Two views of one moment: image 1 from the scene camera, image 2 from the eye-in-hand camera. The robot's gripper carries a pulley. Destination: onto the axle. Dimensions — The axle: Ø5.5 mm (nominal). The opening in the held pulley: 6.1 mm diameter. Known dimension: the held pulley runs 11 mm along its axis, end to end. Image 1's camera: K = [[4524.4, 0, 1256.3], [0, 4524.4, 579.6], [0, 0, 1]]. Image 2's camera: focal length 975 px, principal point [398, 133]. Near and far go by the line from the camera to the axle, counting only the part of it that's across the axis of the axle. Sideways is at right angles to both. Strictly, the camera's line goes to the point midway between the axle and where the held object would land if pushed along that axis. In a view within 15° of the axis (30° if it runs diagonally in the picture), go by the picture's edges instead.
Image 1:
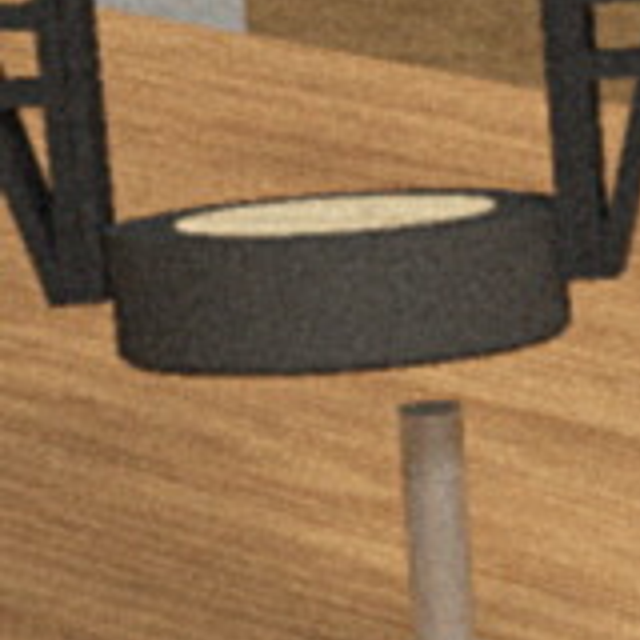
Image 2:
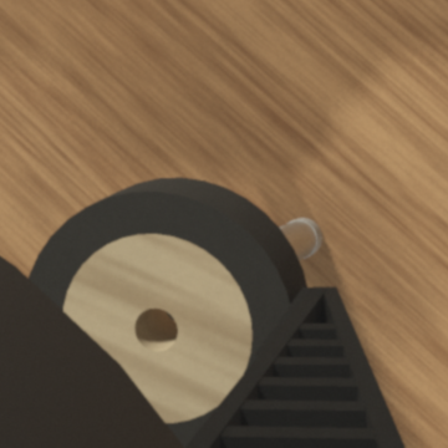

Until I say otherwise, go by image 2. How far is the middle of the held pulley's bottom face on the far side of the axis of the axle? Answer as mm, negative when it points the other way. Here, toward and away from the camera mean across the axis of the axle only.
-6.5
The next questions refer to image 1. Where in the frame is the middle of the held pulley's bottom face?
[347, 345]
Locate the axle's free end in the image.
[429, 407]
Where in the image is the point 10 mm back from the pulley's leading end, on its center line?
[337, 228]
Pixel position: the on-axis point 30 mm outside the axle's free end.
[407, 63]
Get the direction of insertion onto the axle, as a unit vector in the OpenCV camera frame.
[0.01, 0.95, 0.30]
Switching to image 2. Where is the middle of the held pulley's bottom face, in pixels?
[183, 304]
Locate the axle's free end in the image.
[160, 309]
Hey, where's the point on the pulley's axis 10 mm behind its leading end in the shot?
[159, 326]
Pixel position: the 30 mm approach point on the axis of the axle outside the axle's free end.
[63, 357]
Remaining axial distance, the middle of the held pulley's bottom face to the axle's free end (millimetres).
6.1 mm
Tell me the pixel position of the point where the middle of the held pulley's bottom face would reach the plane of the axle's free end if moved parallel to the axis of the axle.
[198, 296]
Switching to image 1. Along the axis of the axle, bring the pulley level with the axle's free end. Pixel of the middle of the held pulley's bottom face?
[352, 414]
